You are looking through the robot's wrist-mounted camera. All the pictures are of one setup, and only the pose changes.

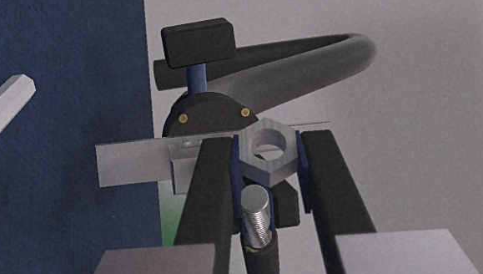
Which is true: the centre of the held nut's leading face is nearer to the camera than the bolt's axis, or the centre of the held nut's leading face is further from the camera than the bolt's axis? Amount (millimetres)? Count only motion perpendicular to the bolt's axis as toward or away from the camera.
1.0 mm further
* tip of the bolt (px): (253, 197)
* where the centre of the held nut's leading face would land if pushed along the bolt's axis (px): (270, 193)

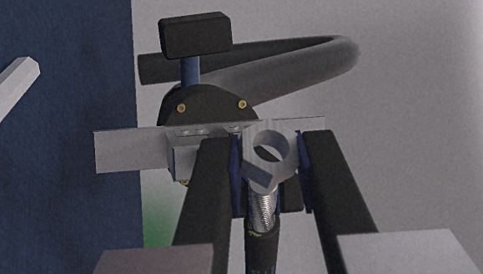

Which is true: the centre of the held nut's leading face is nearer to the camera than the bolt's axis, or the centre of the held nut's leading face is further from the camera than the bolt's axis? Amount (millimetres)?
5.3 mm nearer
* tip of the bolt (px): (263, 181)
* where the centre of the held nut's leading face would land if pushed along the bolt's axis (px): (263, 196)

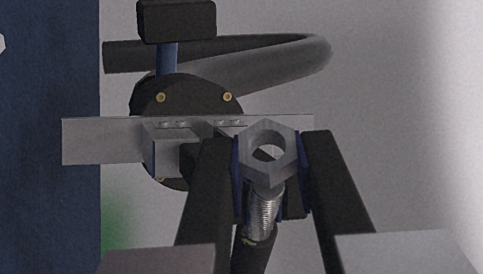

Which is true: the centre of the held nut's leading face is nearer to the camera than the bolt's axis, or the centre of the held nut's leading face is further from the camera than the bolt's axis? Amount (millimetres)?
6.2 mm further
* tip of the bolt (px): (268, 184)
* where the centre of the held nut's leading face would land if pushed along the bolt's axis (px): (267, 164)

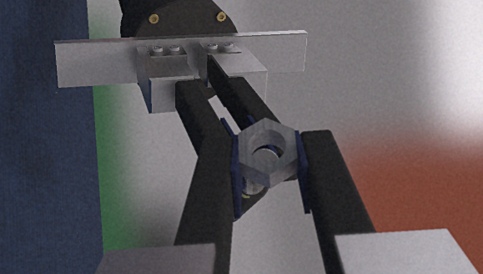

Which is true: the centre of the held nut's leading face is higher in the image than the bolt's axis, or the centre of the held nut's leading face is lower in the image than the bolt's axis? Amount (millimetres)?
0.2 mm lower
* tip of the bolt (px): (264, 164)
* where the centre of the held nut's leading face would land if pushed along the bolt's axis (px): (264, 164)
